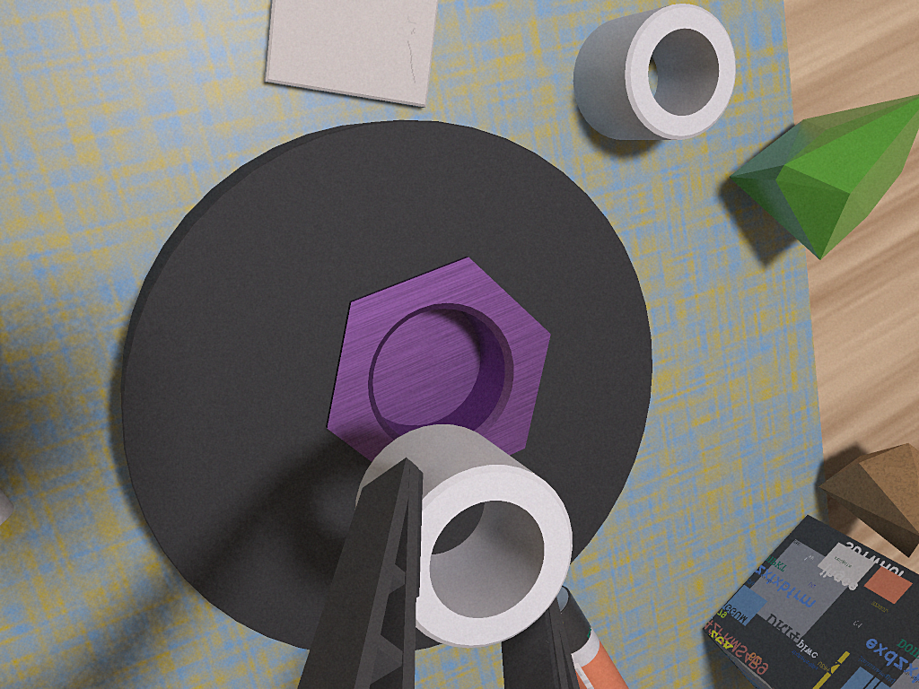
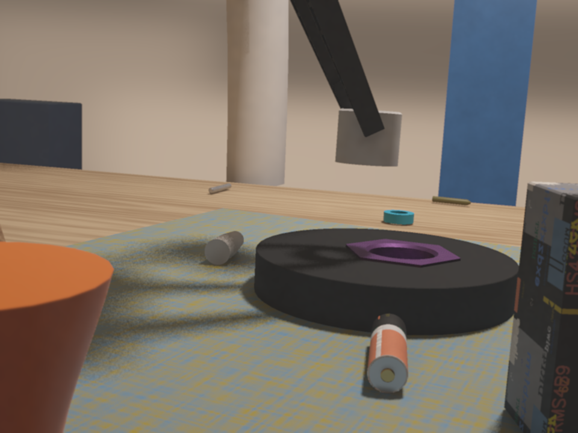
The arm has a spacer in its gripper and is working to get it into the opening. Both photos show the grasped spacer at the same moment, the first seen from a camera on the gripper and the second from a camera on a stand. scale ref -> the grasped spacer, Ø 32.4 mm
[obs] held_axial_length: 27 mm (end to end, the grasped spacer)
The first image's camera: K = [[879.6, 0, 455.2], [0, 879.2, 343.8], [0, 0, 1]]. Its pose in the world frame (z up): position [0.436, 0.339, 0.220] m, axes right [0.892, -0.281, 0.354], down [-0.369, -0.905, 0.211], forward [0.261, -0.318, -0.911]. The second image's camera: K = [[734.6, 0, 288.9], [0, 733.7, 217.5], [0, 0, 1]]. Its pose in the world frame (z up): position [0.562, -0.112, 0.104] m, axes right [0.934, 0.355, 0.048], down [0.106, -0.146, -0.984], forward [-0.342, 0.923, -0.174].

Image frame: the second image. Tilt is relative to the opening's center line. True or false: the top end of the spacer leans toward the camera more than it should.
False
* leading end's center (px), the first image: (435, 504)
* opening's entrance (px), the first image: (443, 379)
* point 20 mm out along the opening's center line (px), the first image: (473, 401)
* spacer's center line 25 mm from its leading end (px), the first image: (483, 554)
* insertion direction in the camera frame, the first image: [-0.35, -0.21, 0.91]
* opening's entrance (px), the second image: (401, 250)
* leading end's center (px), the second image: (366, 163)
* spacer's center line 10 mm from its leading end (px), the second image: (367, 144)
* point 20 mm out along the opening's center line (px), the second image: (404, 213)
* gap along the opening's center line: 44.9 mm
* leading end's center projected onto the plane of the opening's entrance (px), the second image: (360, 248)
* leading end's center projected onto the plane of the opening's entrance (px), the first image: (374, 434)
